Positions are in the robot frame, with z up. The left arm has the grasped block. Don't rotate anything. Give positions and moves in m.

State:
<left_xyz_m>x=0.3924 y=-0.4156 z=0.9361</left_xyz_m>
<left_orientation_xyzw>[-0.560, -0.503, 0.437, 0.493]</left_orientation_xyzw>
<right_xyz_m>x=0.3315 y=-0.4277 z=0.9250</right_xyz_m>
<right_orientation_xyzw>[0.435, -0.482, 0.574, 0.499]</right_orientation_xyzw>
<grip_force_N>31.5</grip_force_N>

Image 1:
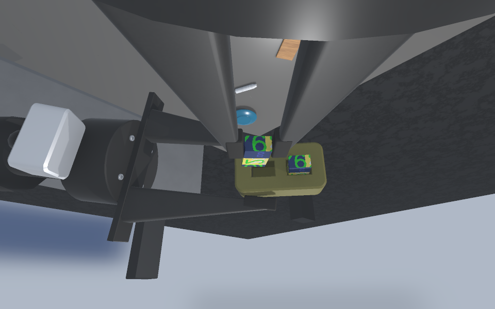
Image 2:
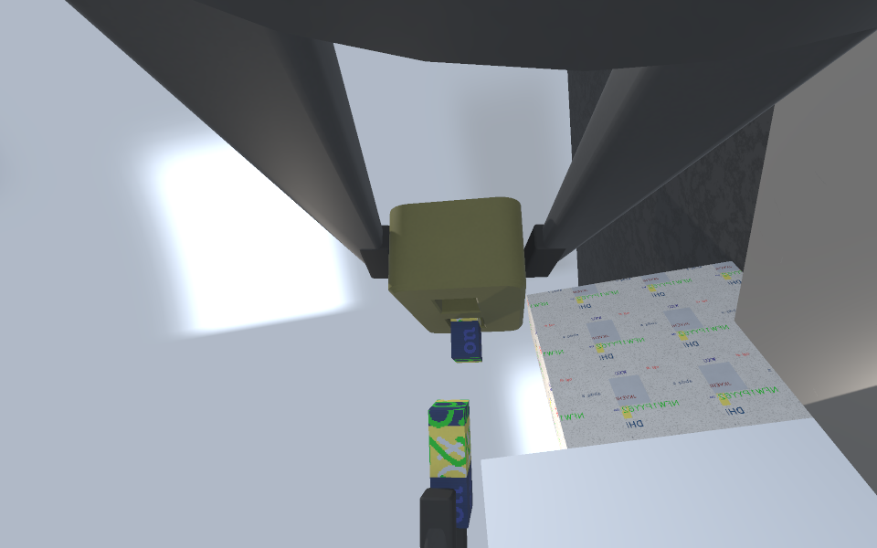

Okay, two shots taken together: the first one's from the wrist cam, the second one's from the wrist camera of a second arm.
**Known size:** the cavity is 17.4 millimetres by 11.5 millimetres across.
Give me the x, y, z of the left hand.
x=0.3924 y=-0.4156 z=0.9361

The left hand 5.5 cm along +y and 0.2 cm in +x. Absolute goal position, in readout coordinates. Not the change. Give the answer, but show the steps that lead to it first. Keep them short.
Now at x=0.3924 y=-0.4156 z=0.9361
Move by x=0.0020 y=0.0550 z=0.0000
x: 0.3924 + 0.0020 = 0.3944
y: -0.4156 + 0.0550 = -0.3606
z: 0.9361 + 0.0000 = 0.9361
Final answer: x=0.3944 y=-0.3606 z=0.9361

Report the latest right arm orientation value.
[0.435, -0.482, 0.574, 0.499]
